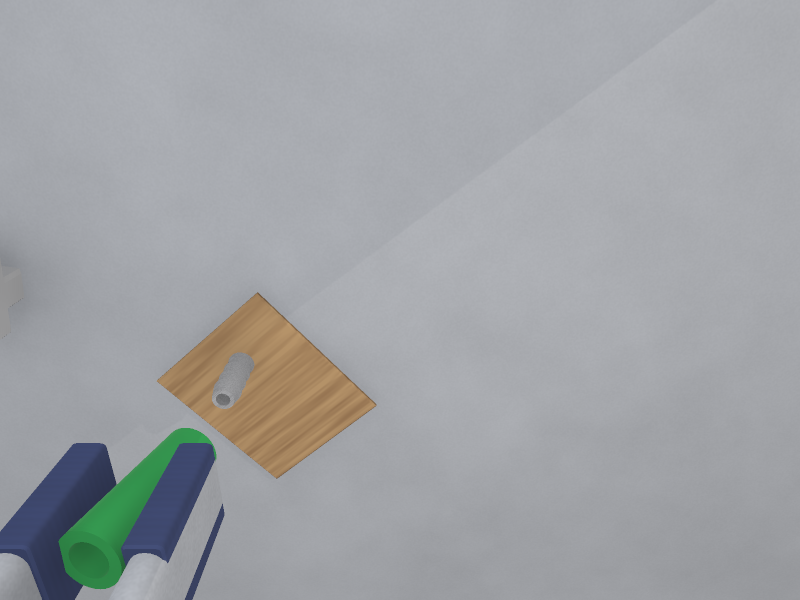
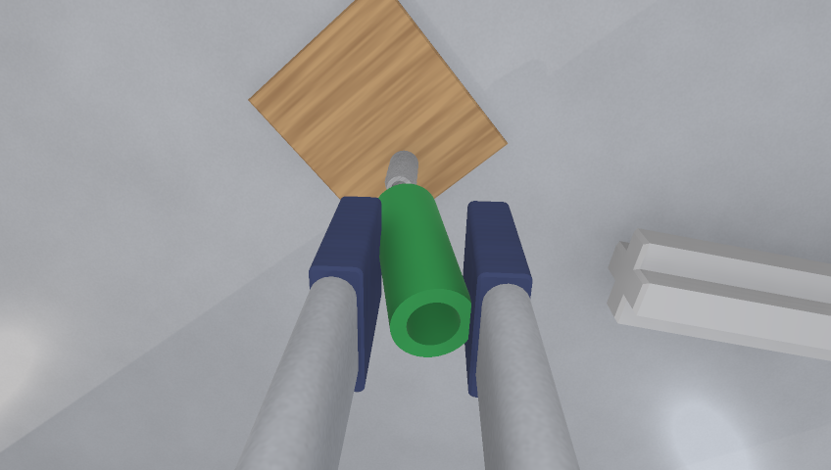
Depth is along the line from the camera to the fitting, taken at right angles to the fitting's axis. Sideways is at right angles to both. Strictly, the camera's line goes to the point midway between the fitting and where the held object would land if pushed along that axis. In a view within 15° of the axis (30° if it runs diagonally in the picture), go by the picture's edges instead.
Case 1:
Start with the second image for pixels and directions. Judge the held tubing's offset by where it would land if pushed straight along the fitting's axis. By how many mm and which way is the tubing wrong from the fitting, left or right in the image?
2.3 mm right
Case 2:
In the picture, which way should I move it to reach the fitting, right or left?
left
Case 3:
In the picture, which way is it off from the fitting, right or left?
right
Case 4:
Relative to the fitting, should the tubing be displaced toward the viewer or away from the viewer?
Away from the viewer
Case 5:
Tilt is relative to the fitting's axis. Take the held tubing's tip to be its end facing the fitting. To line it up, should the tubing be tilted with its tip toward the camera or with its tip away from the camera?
Tilt it 5° with its tip away from the camera.
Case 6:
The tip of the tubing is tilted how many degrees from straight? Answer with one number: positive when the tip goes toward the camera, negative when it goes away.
+5°
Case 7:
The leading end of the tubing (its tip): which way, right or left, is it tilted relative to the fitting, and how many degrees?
Left, 11°
